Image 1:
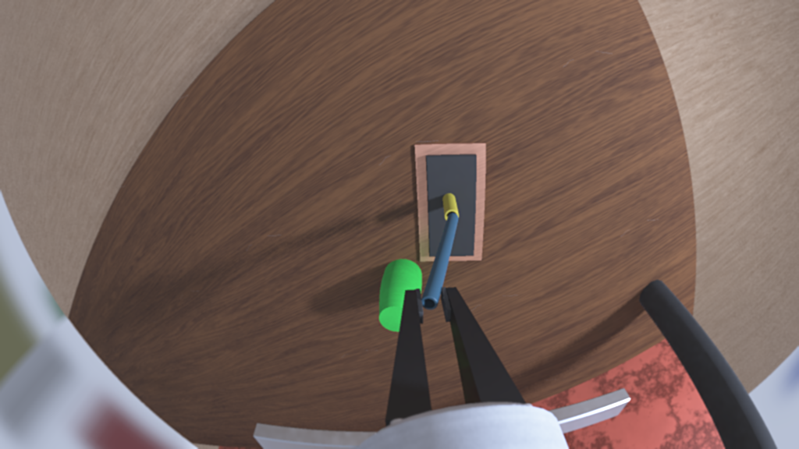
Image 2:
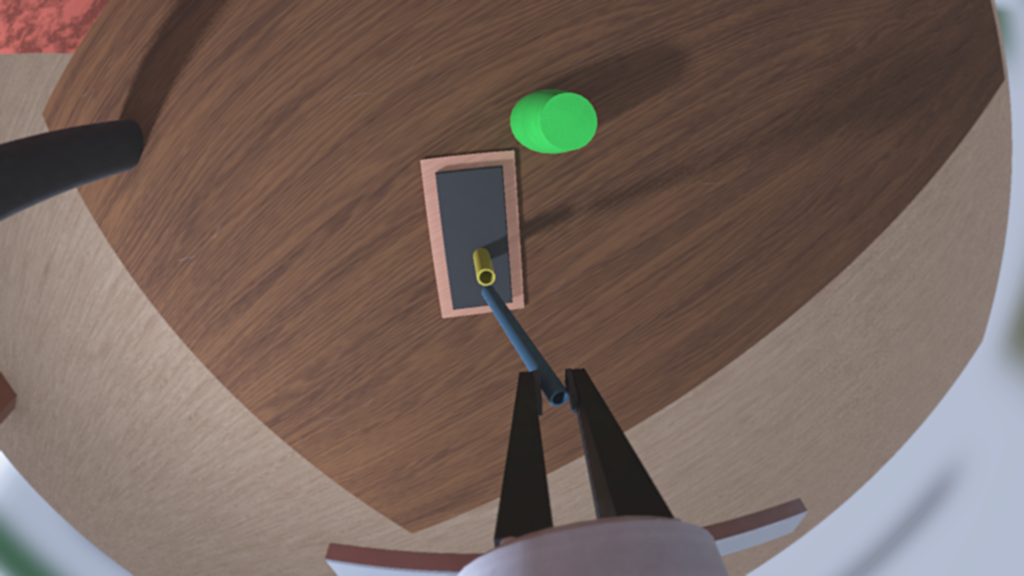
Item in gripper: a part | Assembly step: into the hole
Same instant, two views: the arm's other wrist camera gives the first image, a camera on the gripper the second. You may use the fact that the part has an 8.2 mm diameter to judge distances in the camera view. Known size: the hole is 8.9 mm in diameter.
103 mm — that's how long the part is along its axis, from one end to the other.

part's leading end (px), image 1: (453, 217)
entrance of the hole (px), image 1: (451, 216)
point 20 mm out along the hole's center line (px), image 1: (453, 226)
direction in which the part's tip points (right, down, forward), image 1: [0.25, -0.41, 0.87]
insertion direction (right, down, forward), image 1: [0.09, -0.42, 0.90]
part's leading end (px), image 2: (488, 291)
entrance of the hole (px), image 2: (486, 277)
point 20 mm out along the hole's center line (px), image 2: (489, 290)
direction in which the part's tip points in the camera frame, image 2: [-0.31, -0.38, 0.87]
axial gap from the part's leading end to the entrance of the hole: 12.5 mm
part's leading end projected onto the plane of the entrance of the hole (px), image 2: (486, 283)
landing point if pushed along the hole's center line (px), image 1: (452, 211)
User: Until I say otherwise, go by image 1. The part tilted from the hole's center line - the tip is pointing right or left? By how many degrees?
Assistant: 9 deg right
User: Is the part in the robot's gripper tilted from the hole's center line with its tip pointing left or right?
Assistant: right
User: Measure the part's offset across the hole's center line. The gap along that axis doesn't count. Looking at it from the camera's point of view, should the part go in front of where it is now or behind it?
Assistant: behind
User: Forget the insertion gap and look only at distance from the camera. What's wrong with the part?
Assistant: Too close to the camera.
